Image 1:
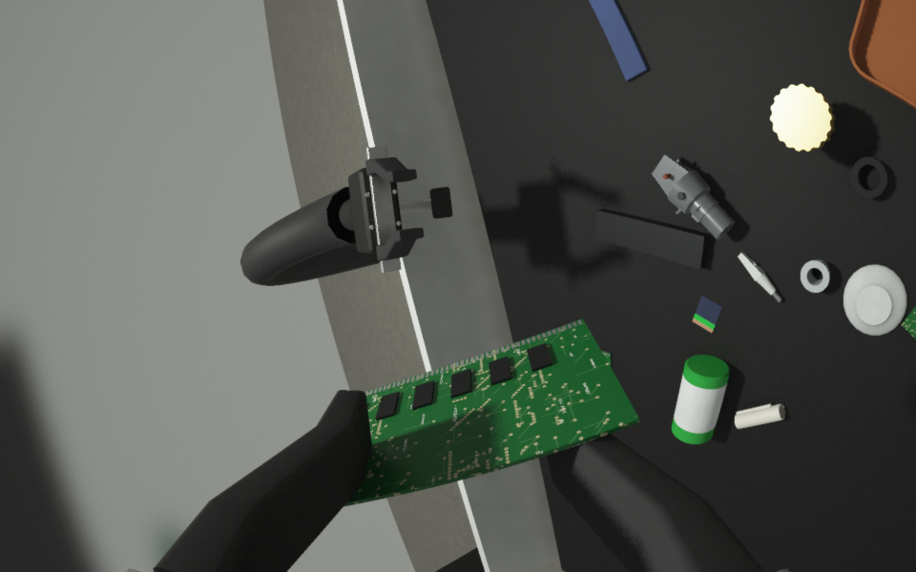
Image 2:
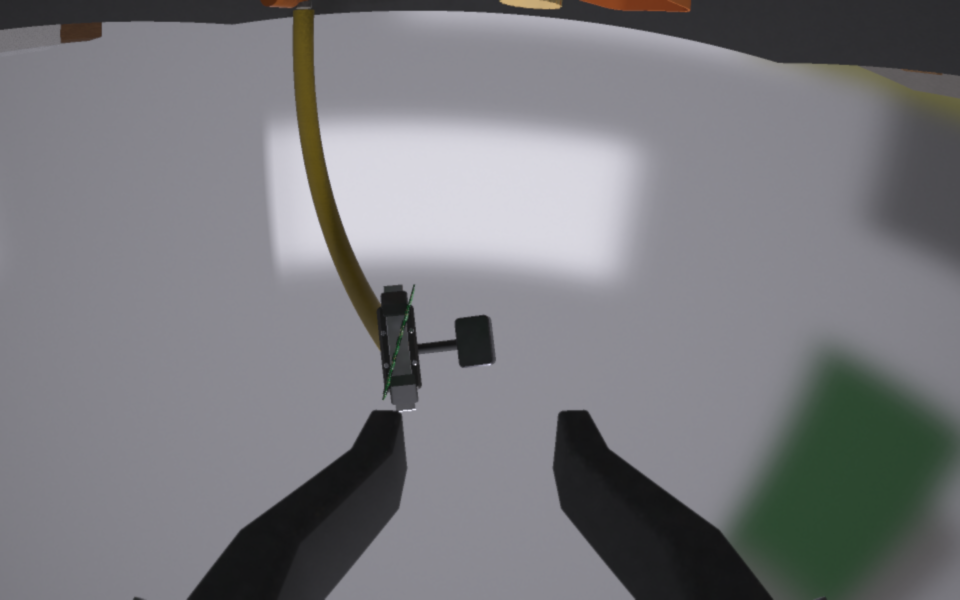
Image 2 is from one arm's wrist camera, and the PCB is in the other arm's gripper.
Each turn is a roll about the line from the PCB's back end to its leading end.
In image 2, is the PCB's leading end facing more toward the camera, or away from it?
Toward

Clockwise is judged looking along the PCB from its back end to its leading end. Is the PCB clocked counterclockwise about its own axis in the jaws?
Yes
